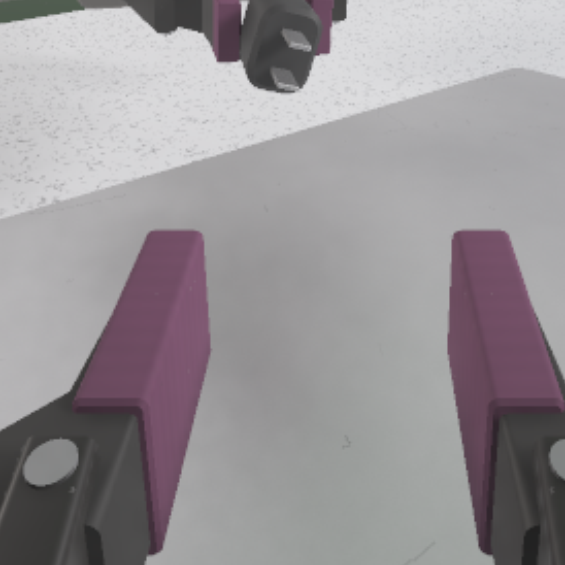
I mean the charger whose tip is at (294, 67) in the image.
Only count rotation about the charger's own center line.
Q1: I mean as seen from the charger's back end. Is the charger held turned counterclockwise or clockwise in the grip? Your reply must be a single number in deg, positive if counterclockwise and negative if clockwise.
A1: +16
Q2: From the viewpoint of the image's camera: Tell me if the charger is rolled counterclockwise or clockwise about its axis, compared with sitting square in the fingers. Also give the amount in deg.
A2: clockwise, 16°
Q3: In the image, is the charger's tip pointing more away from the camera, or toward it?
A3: toward
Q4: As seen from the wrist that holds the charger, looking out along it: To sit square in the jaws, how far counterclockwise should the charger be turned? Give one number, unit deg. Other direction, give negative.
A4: -16
